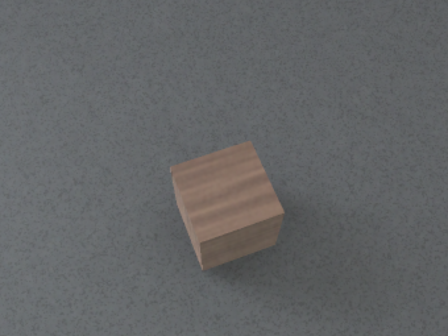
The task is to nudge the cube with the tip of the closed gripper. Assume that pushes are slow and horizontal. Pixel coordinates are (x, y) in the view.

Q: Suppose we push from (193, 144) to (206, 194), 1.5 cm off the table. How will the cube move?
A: It slides, and turns counterclockwise by about 15° (seen from above).
